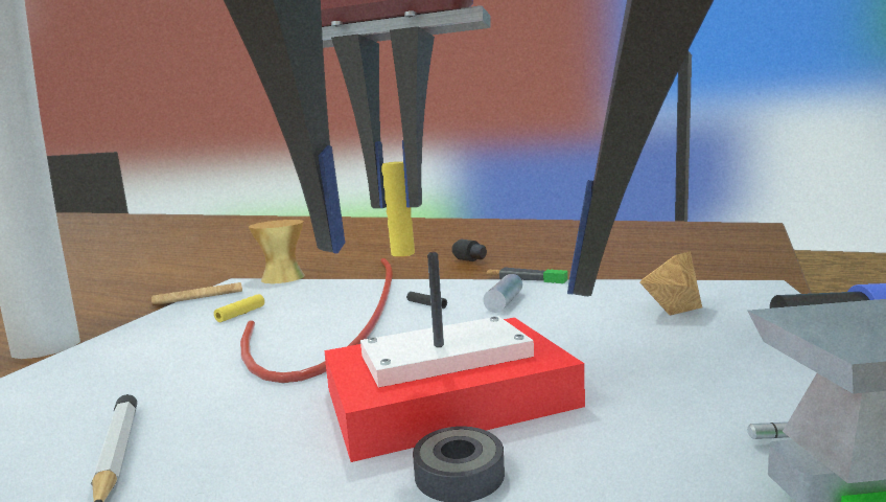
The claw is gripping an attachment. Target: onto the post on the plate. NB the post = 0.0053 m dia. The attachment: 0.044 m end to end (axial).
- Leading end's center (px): [403, 253]
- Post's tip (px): [432, 252]
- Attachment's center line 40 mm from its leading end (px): [394, 171]
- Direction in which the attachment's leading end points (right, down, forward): [0.08, 0.97, 0.25]
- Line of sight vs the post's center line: 78°
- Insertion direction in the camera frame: [0.06, 0.98, 0.20]
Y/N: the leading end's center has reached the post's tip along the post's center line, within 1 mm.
Yes
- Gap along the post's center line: 0.4 mm
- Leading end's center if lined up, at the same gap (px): [432, 251]
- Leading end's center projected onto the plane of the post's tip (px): [403, 254]
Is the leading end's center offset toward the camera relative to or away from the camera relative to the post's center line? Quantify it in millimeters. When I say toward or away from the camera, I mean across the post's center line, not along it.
Can't tell exactly from this view: probably between 3.0 mm toward and 8.0 mm away. A closer look or another angle would help.
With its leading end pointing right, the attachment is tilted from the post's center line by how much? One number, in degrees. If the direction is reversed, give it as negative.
1
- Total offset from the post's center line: 14.4 mm
